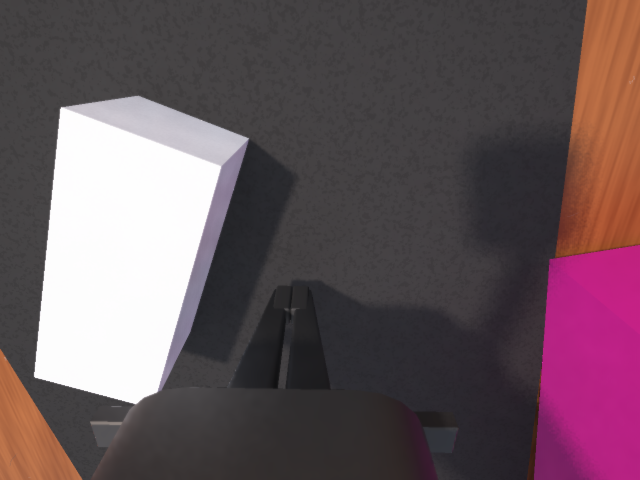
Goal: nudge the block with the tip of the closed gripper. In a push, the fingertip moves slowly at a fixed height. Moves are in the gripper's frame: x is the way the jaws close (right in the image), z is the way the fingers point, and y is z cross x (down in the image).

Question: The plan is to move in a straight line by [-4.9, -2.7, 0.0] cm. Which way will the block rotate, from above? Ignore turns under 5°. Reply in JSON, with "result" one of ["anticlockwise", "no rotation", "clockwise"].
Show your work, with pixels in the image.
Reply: The push goes from [293, 292] to [174, 235].
In the image, it goes mostly left.
The center of mass is at [145, 253]. Projected to the push's height, it's at [155, 242].
The push's line passes above the center of mass.
Pushing left, above the center of mass, turns it counterclockwise.
Answer: {"result": "anticlockwise"}

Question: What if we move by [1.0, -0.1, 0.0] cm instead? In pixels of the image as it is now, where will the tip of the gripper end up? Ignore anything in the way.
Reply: [314, 290]
